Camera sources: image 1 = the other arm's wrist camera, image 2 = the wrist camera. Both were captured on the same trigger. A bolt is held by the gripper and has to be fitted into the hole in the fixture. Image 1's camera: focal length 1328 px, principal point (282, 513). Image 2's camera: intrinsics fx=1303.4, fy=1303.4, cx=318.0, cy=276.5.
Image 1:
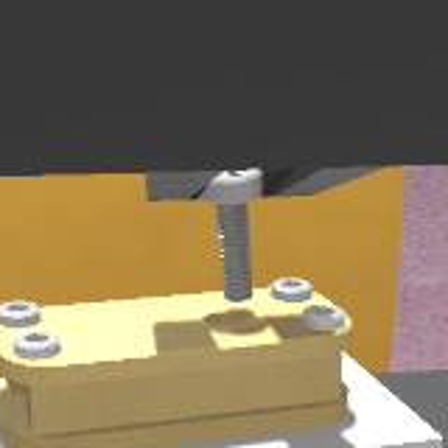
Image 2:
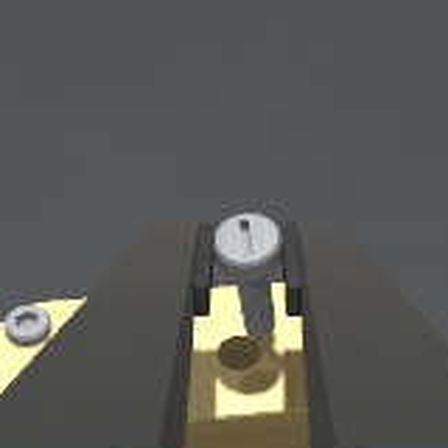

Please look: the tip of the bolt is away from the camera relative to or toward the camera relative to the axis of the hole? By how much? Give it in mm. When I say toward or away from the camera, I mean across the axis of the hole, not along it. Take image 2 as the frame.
away, 3.4 mm
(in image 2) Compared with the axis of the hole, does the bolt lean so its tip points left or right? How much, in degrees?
right, 6 degrees
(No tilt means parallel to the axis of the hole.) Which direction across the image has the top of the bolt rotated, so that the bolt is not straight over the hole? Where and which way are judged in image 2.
Left
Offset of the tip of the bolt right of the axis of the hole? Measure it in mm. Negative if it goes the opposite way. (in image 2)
+3.1
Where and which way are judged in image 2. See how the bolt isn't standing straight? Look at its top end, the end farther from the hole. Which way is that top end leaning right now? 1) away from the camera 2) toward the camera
2
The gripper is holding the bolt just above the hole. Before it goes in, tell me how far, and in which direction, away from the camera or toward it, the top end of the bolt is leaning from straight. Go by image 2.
4 degrees, toward the camera
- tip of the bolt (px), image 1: (238, 296)
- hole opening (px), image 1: (223, 319)
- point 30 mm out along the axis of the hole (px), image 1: (226, 124)
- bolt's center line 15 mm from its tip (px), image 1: (232, 205)
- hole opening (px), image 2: (239, 352)
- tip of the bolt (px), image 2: (260, 324)
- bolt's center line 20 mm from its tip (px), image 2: (246, 239)
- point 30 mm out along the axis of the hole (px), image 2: (238, 211)
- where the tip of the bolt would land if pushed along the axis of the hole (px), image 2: (260, 335)
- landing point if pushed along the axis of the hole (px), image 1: (238, 311)
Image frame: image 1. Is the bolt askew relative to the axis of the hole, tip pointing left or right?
right
